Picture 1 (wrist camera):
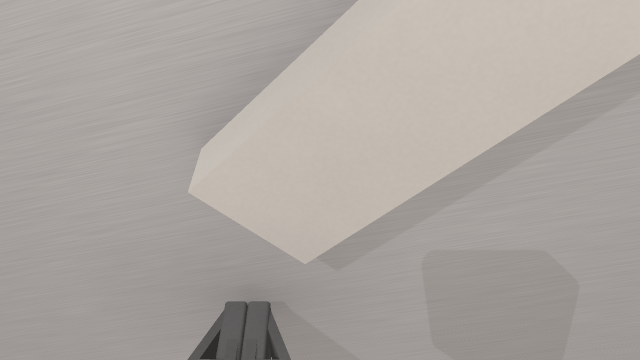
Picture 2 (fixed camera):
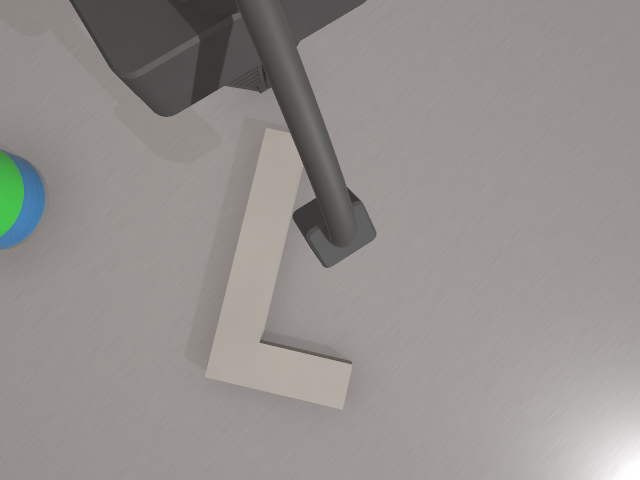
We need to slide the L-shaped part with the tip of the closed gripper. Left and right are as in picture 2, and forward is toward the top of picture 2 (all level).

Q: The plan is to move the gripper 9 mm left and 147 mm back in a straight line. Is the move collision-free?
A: No.
